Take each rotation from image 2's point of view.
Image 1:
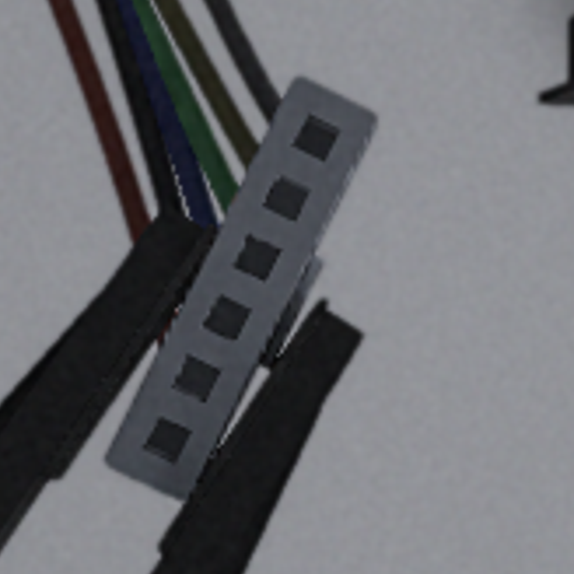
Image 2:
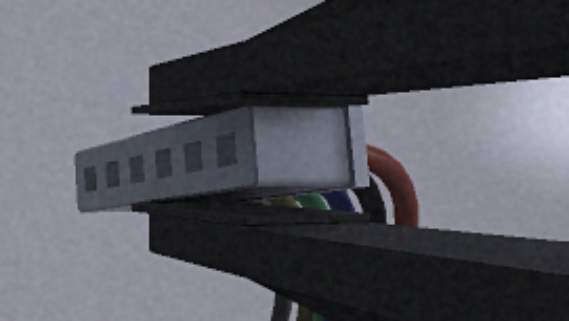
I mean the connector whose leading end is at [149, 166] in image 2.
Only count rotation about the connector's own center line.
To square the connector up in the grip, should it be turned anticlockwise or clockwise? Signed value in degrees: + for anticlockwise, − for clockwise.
-7
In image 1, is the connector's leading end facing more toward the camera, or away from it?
toward
